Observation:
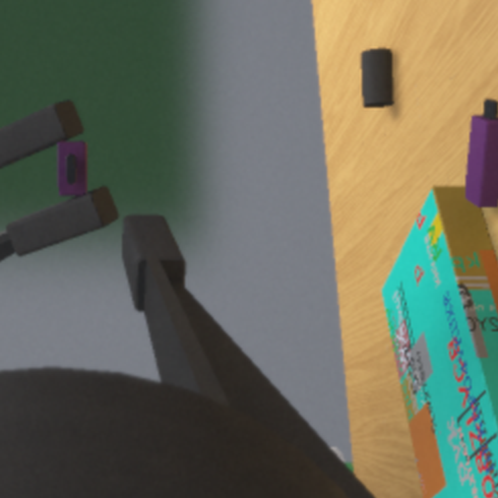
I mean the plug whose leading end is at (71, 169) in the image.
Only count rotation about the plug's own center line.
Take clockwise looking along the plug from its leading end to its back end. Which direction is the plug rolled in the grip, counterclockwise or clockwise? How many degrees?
21 degrees clockwise
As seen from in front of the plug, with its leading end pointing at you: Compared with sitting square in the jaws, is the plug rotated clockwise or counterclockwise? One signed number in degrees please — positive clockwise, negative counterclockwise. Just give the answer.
21
